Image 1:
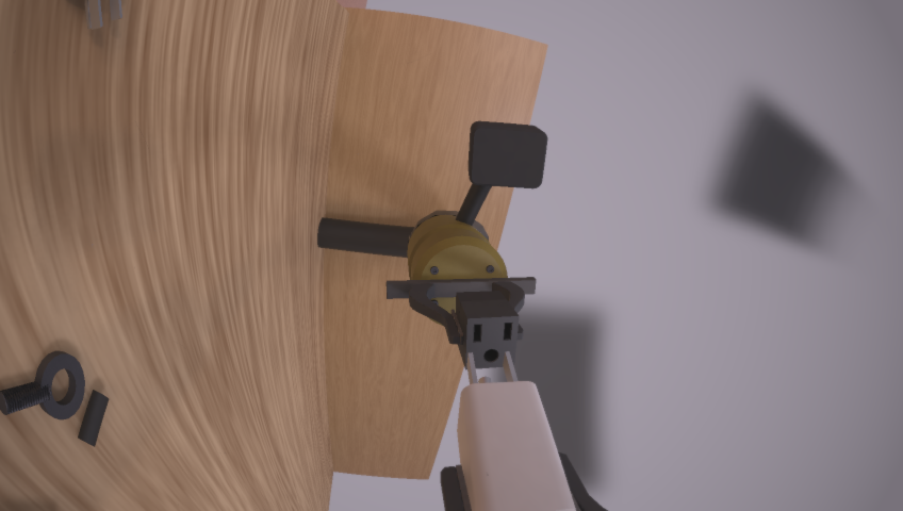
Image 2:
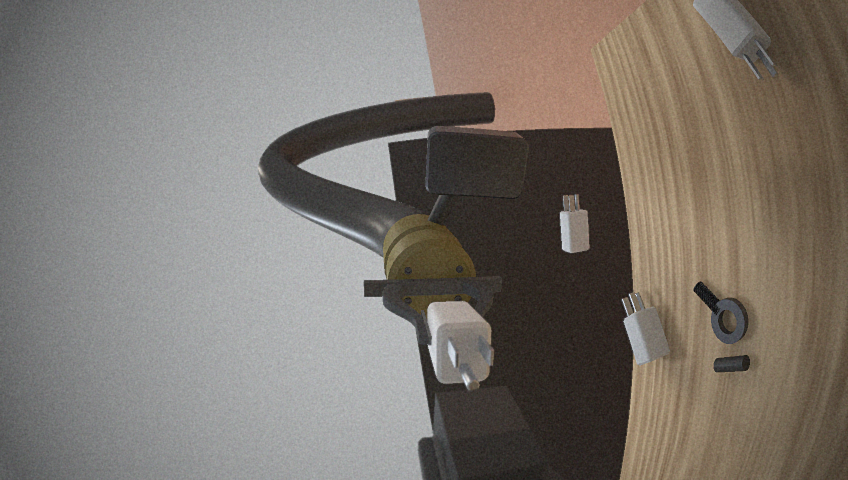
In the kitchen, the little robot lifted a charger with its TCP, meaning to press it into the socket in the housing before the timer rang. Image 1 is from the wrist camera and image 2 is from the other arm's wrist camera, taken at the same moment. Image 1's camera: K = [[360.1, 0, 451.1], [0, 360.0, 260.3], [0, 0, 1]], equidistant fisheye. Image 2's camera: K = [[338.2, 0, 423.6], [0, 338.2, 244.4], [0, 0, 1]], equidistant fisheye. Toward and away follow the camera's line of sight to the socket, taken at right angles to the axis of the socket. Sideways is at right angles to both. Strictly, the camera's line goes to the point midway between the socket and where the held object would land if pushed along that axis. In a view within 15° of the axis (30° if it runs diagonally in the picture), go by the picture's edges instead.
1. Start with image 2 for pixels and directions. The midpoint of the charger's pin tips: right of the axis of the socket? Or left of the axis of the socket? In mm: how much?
Right, 7.5 mm

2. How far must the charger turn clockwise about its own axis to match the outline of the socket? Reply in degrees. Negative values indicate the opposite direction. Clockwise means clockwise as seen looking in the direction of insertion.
0

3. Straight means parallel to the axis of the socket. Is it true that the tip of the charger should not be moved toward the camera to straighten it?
Yes

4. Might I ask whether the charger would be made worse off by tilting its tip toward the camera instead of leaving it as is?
Yes
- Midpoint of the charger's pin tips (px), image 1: (486, 368)
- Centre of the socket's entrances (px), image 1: (492, 343)
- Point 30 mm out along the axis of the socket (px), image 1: (512, 383)
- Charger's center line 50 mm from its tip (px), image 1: (512, 496)
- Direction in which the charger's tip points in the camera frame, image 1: [-0.07, -0.46, 0.88]
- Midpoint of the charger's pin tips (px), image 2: (474, 372)
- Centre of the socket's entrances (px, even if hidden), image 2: (468, 418)
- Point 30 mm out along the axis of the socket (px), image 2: (449, 364)
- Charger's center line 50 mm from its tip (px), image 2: (452, 332)
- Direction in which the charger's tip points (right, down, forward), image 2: [0.08, 0.04, -1.00]
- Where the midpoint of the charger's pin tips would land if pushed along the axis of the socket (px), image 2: (491, 411)
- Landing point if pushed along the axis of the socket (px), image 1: (474, 340)
